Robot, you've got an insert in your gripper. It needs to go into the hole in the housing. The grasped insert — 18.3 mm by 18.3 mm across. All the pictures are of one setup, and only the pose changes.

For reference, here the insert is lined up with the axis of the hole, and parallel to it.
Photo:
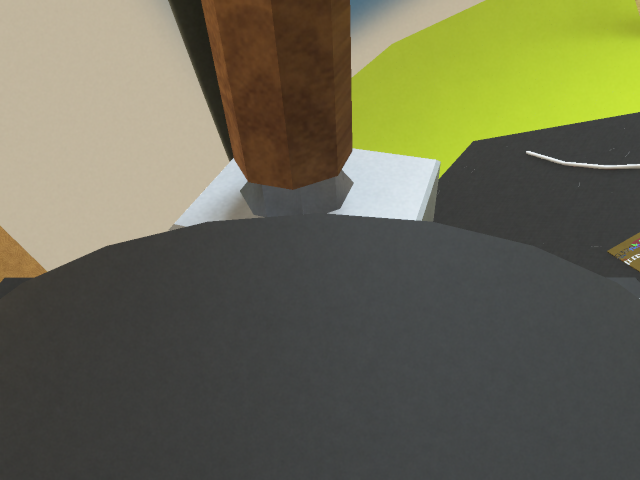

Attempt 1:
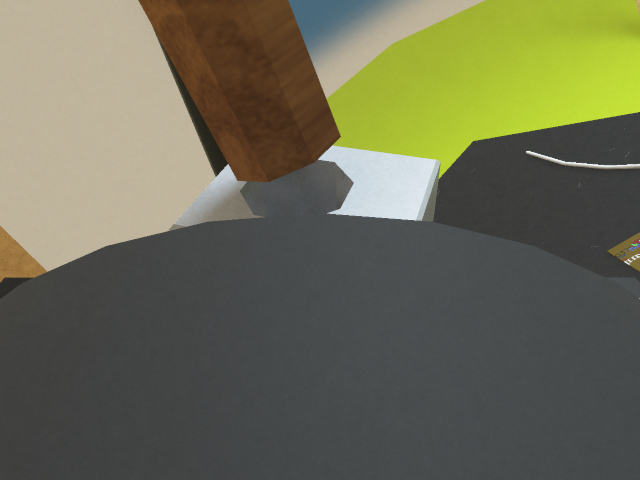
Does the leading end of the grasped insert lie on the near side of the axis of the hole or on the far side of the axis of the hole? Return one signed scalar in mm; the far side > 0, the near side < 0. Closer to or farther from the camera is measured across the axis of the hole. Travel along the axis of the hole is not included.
1.5
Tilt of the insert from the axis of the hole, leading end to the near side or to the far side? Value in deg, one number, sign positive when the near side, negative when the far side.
8

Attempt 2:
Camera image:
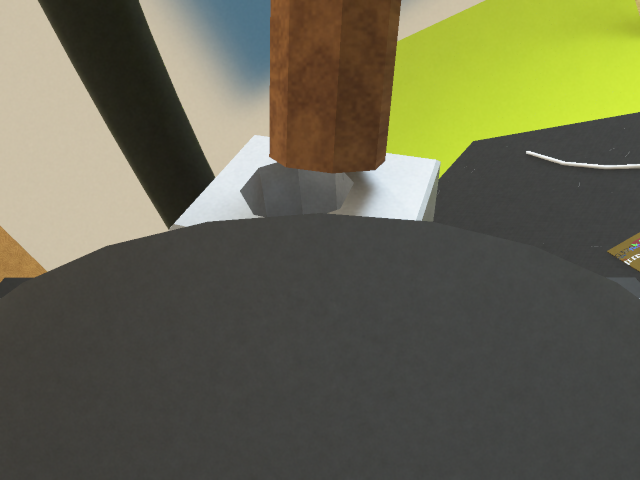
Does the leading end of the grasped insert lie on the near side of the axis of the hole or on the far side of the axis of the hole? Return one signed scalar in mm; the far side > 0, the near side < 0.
0.6
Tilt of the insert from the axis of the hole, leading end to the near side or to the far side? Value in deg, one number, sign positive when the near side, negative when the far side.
19
